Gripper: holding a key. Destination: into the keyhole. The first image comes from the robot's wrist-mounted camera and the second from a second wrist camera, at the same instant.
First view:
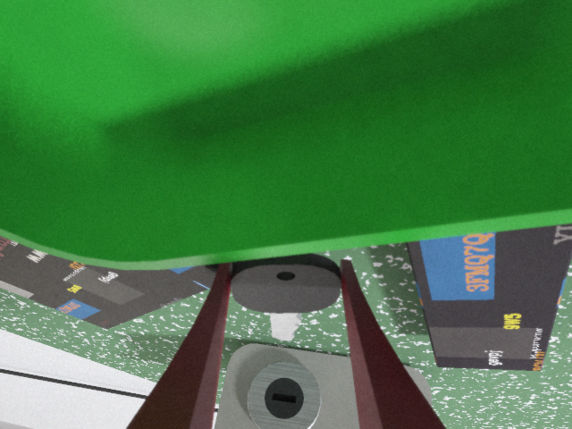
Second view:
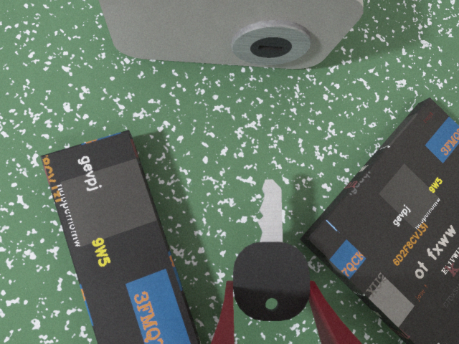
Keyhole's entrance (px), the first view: (284, 397)
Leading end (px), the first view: (286, 337)
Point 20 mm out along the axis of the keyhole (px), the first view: (284, 382)
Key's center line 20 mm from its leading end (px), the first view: (286, 308)
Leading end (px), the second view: (268, 179)
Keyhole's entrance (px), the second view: (270, 48)
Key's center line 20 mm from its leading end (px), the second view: (270, 240)
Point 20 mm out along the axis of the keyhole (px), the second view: (272, 105)
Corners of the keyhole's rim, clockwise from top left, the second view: (259, 45), (284, 47), (282, 50), (257, 48)
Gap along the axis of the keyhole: 0.044 m
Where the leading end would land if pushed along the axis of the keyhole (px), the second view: (266, 56)
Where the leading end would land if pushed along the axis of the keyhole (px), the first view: (286, 380)
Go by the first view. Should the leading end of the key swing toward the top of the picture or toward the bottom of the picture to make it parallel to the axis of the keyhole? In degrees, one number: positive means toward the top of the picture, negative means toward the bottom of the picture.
0
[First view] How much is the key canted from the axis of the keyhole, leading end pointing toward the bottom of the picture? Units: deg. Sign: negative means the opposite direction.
0
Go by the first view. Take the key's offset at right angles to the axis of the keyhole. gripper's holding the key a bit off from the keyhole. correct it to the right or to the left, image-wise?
to the left
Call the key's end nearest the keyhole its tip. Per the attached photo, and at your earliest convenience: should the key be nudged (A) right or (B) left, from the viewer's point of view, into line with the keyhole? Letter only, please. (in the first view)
B
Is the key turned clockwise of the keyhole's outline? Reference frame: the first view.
No.
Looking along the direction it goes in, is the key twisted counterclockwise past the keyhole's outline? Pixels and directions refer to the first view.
Yes.
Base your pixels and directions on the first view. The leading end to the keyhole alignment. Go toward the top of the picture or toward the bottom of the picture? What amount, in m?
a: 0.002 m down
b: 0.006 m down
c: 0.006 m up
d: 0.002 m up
b
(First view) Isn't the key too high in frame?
Yes
